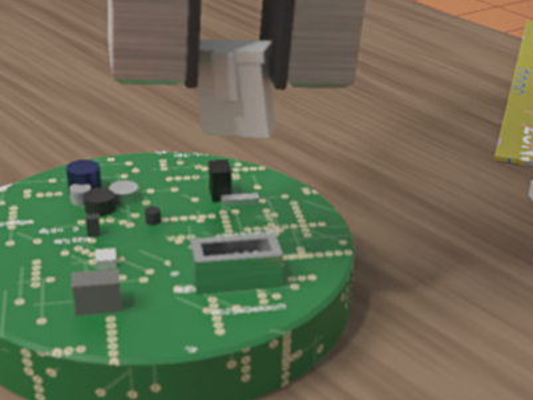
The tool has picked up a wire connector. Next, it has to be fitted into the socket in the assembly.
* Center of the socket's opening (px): (236, 247)
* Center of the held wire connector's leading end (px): (239, 132)
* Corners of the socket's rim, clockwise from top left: (200, 243), (267, 238), (272, 251), (203, 256)
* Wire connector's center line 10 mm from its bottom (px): (233, 81)
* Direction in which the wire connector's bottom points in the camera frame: [0.08, 0.82, 0.57]
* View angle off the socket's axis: 59°
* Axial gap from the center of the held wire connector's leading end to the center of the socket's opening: 23.5 mm
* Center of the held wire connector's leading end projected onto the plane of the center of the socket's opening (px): (239, 240)
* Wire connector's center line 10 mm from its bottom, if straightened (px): (239, 81)
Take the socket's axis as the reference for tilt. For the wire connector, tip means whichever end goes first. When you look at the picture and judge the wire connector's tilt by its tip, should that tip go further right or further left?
The tip should go further left.
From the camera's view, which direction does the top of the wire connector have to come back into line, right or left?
Right
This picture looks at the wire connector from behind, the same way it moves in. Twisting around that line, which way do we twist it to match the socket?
Counterclockwise.
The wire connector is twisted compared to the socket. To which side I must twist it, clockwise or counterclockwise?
Counterclockwise
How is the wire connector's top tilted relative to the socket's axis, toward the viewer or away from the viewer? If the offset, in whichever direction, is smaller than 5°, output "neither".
neither
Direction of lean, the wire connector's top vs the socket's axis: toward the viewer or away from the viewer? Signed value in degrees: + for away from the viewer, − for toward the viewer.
-1
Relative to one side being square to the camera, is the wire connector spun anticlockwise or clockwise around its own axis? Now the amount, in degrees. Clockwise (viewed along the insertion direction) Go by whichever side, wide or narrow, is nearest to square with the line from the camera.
23° clockwise
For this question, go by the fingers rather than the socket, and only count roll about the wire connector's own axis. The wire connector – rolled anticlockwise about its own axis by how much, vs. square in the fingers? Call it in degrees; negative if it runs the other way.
-29
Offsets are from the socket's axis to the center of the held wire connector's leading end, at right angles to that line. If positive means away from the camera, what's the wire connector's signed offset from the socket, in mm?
+2.6 mm
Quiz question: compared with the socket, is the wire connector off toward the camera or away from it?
Away from it
